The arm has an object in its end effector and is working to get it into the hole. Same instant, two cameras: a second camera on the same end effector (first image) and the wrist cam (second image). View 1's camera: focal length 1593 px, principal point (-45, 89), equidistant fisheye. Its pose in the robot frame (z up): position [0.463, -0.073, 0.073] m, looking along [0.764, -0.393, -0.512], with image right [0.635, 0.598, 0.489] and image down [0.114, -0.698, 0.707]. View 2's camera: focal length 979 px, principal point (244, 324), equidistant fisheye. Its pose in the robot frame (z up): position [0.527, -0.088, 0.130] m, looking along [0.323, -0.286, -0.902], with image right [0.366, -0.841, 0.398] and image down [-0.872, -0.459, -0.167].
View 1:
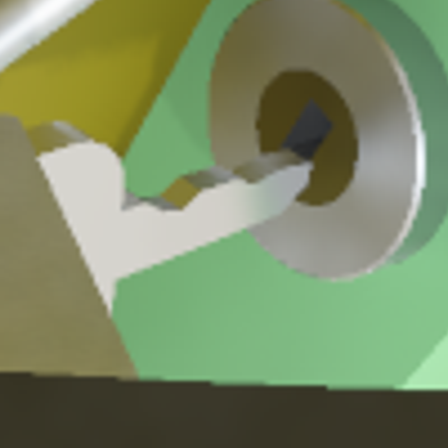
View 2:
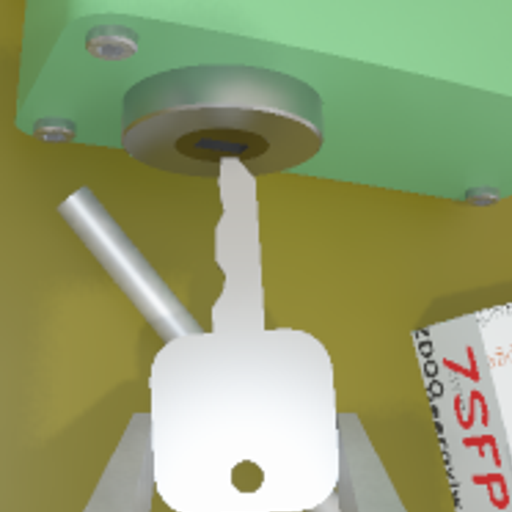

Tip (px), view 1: (298, 165)
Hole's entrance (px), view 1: (306, 137)
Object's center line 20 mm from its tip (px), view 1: (119, 233)
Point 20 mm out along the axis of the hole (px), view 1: (131, 186)
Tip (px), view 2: (229, 162)
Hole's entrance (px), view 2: (221, 145)
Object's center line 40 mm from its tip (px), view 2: (247, 488)
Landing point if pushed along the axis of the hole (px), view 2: (229, 139)
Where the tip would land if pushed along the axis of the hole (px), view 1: (322, 158)

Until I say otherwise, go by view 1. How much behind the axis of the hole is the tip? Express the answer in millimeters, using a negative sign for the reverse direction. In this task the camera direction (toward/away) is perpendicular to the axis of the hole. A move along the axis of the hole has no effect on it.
-1.3

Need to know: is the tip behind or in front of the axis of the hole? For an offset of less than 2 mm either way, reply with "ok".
ok

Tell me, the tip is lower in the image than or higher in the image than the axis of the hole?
Lower

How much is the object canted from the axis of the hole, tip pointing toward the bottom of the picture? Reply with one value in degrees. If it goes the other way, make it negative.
-3

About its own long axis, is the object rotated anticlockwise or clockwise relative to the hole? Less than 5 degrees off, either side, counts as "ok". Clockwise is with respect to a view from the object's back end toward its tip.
Anticlockwise

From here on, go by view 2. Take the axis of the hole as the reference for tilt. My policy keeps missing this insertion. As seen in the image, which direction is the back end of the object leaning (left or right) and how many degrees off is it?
Right, 3 degrees

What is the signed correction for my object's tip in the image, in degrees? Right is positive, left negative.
3°

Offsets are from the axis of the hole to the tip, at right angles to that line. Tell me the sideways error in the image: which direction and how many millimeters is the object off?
Right, 0.9 mm
